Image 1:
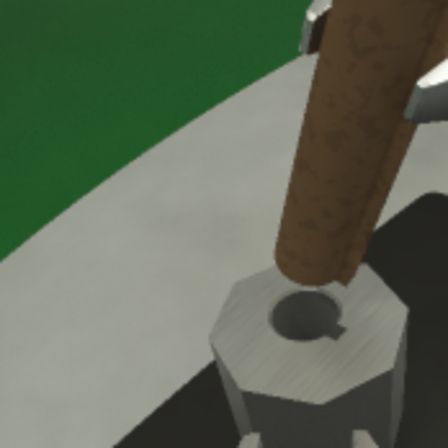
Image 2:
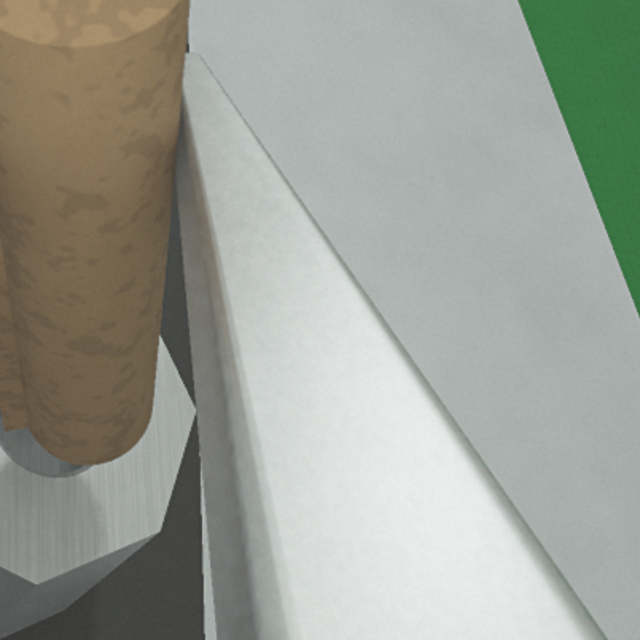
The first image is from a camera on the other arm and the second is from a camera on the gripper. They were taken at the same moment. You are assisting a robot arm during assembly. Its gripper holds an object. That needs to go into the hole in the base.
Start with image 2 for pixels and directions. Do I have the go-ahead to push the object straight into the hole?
No. Swing the object's tail end 18° to the right, pivoting on its tip. Twist it 8° clockwise, as seen from its tail end. Move the object 1 mm to the left and 5 mm toward the top of the picture. Then guide it straight in.
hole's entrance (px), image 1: (304,313)
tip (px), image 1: (310,256)
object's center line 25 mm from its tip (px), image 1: (326,202)
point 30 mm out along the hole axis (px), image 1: (295,240)
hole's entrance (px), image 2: (52,411)
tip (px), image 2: (88,399)
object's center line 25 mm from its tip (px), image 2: (86,333)
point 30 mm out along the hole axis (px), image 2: (105,341)
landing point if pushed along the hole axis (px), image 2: (54,441)
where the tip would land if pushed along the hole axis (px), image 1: (315,302)
